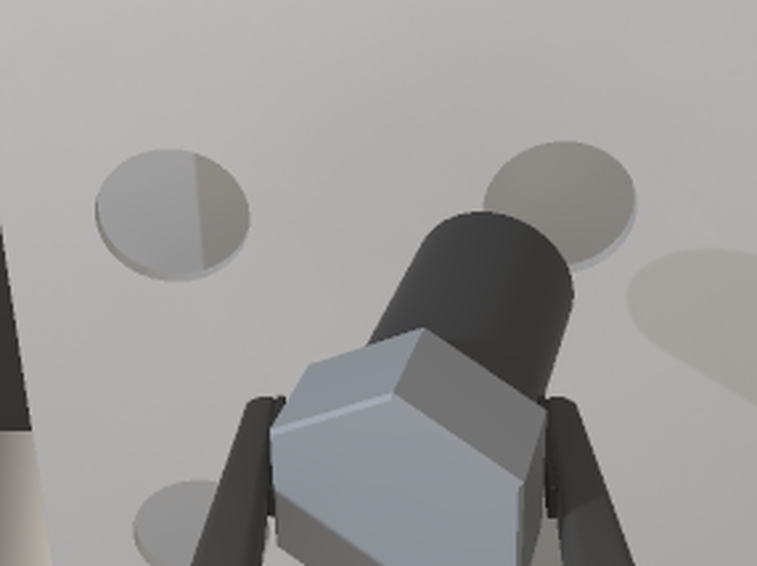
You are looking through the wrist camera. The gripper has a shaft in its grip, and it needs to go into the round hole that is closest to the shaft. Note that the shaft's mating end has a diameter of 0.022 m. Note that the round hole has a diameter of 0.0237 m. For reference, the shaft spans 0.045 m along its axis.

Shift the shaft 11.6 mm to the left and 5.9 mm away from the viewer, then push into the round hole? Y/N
No. That move goes the wrong way. Swing the shaft's rear end 17.8 degrees to the right and 5.0 degrees away from the viewer, pivoting on its tip. Move the shaft 11.6 mm to the right and 5.9 mm away from the viewer. Then guide it straight in.
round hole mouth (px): (559,209)
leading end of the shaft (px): (492,283)
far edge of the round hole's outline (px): (572,272)
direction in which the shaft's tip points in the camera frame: [0.31, -0.36, 0.88]
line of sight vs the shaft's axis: 35.4 degrees
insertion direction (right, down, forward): [-0.01, -0.39, 0.92]
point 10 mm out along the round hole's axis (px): (569,245)
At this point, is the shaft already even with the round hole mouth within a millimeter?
no
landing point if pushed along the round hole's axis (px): (478,191)
